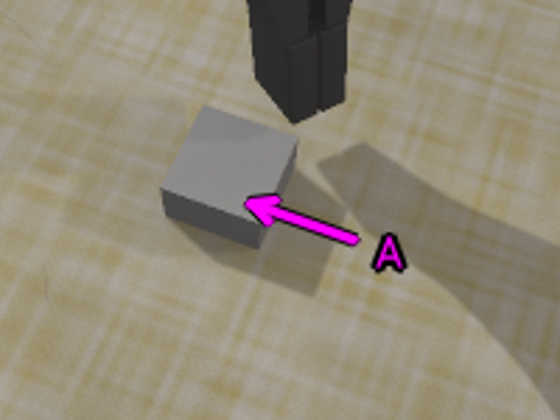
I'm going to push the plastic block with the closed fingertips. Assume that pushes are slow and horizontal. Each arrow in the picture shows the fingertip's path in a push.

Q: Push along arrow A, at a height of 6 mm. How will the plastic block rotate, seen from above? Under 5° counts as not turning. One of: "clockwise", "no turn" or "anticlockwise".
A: clockwise
